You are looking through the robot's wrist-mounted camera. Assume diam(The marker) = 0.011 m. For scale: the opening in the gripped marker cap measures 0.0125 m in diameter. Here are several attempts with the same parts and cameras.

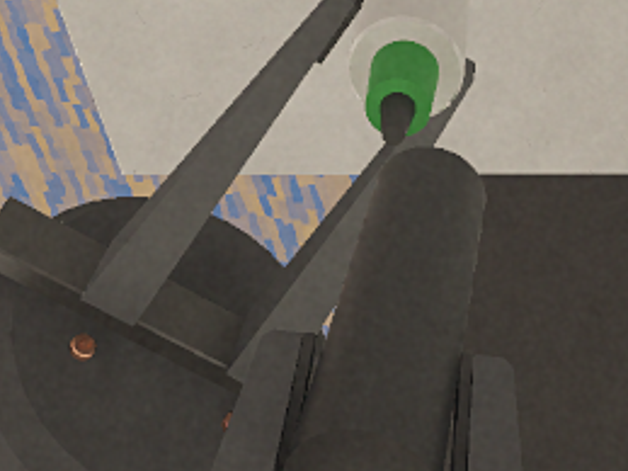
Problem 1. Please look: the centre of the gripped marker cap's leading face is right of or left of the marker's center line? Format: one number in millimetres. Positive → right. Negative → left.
+6

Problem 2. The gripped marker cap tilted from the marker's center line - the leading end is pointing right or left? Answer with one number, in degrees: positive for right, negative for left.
+4

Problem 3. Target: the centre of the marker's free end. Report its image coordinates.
(392, 135)

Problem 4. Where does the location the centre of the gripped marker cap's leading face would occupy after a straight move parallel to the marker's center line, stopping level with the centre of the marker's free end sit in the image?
(436, 146)

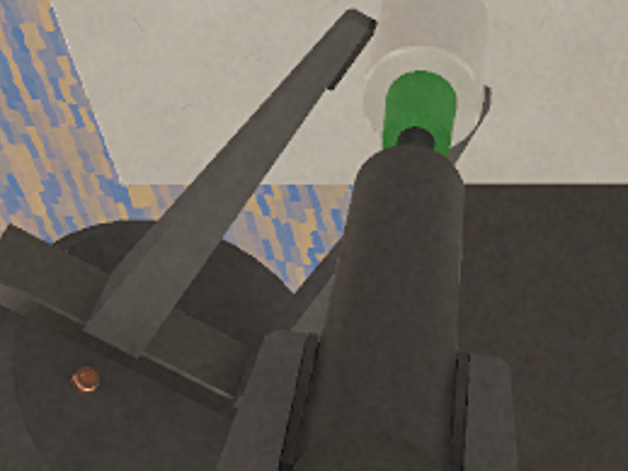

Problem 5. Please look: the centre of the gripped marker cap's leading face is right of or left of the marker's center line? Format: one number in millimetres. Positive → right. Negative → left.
0

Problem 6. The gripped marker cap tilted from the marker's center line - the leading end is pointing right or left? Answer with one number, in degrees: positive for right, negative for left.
0

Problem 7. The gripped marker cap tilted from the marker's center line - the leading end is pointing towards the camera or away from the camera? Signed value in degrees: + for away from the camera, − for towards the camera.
0

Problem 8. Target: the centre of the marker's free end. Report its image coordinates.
(411, 173)

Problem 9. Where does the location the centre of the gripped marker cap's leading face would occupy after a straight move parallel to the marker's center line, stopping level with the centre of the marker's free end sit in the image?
(411, 173)

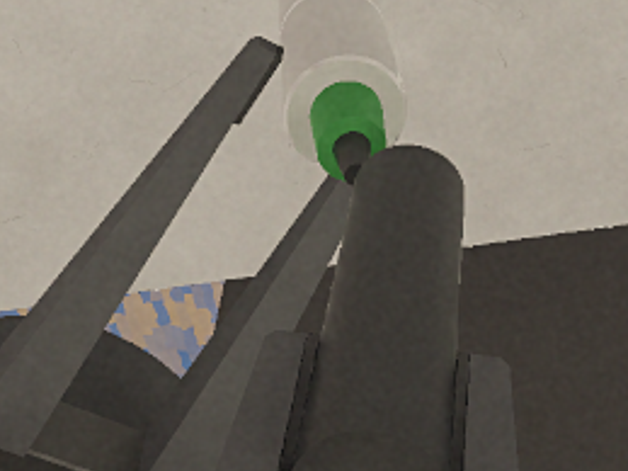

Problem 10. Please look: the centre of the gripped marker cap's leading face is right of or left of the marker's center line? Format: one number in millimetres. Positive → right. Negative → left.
+6

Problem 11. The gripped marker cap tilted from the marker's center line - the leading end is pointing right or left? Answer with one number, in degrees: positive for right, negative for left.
+13

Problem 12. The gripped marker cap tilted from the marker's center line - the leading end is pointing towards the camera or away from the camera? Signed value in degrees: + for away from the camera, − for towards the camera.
-4

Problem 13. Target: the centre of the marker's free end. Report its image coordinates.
(356, 175)

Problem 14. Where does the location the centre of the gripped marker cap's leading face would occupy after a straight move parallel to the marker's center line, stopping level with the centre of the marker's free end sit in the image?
(406, 178)

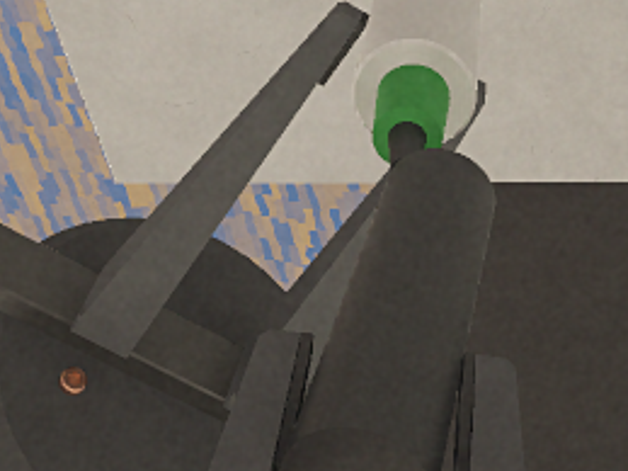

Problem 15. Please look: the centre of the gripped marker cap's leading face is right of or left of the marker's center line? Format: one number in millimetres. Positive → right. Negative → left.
+5

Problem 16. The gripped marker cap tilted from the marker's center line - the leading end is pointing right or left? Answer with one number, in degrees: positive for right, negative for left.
+7

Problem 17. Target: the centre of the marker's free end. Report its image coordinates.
(402, 169)

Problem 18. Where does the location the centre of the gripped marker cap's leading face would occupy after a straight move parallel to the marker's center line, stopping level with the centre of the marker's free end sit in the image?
(441, 190)

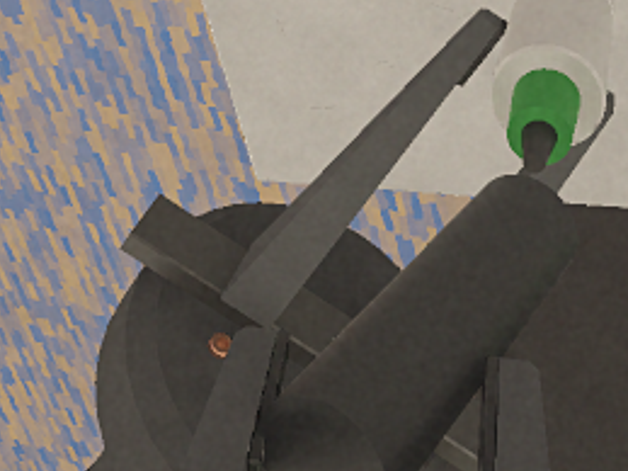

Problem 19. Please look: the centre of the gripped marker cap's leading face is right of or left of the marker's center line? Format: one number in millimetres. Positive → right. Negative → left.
+1

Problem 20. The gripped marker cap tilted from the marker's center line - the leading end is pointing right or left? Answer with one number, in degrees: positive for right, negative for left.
+18

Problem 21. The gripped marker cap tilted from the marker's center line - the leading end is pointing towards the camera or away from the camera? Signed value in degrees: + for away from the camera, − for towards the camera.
+1

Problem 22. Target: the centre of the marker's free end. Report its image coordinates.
(534, 163)

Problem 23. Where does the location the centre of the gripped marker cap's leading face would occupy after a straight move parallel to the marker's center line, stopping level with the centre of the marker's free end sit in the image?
(537, 167)
